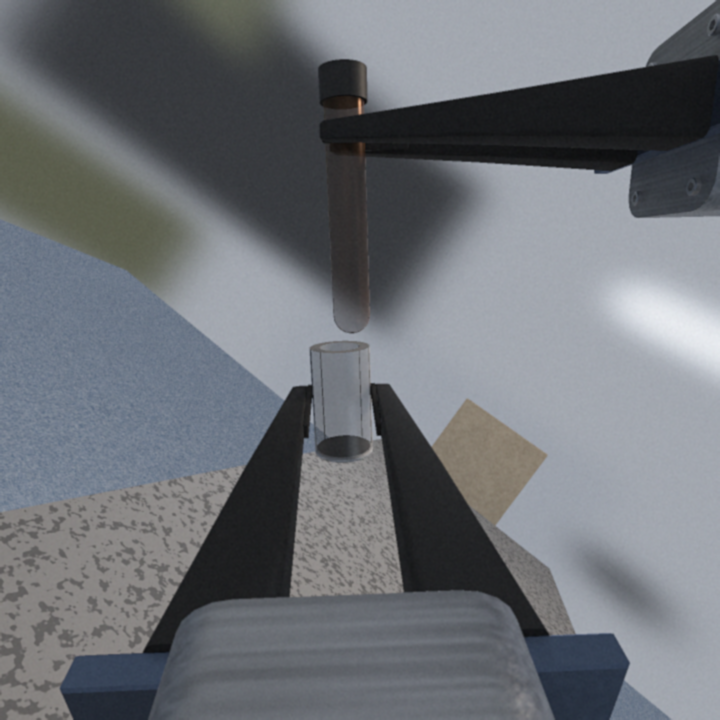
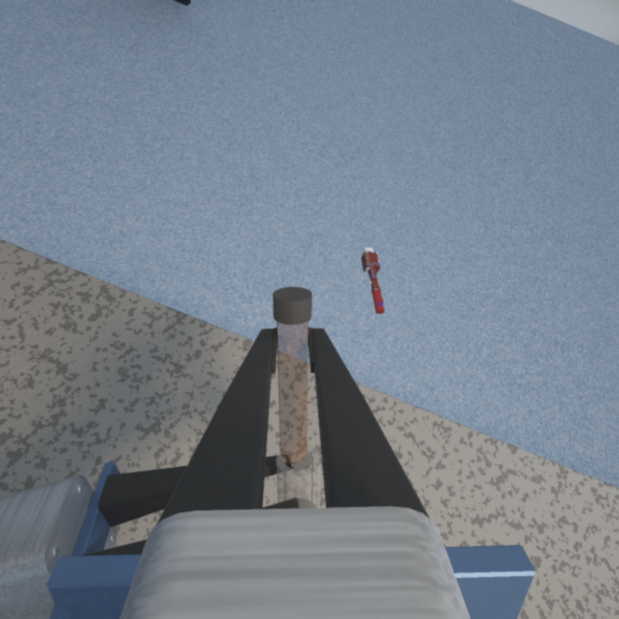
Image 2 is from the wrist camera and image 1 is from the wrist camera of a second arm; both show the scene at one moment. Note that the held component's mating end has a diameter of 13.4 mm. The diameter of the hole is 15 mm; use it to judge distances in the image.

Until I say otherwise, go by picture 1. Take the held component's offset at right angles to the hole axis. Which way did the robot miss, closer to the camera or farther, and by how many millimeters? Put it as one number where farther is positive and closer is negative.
-3.2 mm
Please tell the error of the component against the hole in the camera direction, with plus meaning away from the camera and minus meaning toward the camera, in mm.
-3.2 mm
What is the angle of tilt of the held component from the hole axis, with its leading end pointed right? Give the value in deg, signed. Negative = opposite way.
0
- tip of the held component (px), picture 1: [352, 332]
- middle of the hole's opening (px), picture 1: [339, 346]
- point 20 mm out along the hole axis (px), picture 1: [337, 293]
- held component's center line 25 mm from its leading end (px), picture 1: [349, 263]
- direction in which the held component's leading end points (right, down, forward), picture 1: [0.04, 0.98, 0.22]
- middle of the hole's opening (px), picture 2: [298, 458]
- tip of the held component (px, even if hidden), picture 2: [293, 458]
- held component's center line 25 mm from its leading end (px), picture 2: [293, 417]
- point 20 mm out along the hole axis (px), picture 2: [298, 427]
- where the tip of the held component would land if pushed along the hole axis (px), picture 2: [293, 467]
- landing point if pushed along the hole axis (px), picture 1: [352, 347]
